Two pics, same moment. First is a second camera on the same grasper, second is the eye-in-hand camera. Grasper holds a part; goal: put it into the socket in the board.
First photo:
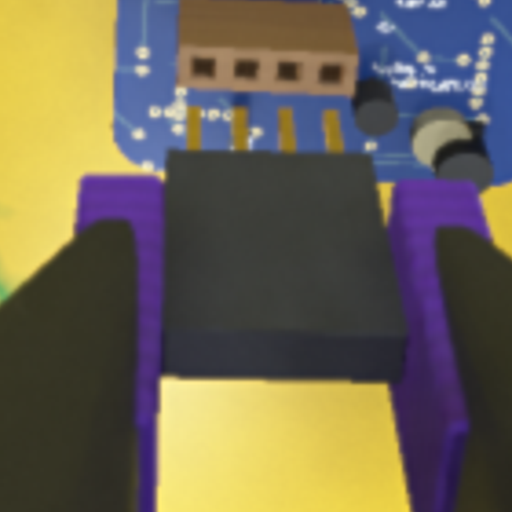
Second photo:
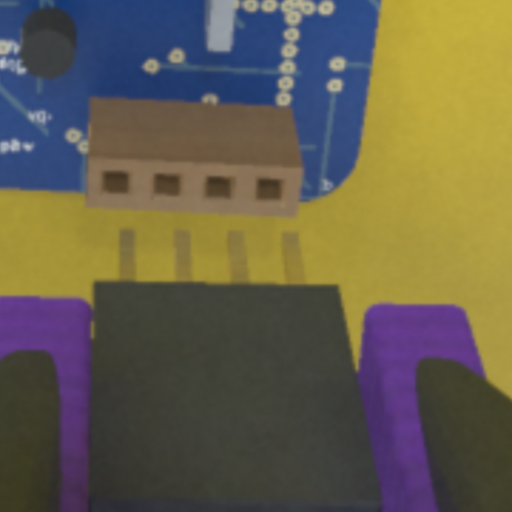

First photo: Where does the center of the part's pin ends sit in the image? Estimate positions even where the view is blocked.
[261, 113]
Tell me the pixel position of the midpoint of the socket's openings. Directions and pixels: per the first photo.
[266, 71]
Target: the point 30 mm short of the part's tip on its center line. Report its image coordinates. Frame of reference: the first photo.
[278, 305]
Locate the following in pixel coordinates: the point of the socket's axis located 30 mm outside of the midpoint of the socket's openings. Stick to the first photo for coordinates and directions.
[283, 242]
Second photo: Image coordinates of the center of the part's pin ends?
[208, 236]
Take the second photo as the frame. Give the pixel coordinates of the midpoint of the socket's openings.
[193, 188]
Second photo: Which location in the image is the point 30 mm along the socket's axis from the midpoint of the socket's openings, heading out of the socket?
[209, 395]
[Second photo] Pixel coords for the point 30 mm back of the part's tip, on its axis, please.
[227, 468]
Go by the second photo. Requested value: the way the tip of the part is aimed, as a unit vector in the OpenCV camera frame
[0.01, -0.44, 0.90]
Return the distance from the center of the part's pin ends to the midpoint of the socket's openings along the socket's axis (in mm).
8.3 mm
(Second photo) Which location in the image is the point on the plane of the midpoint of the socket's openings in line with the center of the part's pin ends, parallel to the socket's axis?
[203, 186]
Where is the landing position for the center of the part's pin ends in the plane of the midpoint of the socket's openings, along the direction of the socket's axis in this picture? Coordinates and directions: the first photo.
[258, 72]
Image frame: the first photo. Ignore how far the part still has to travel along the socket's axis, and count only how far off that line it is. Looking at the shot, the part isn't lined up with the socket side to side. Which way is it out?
Left
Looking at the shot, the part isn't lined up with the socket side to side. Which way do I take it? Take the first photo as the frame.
Right
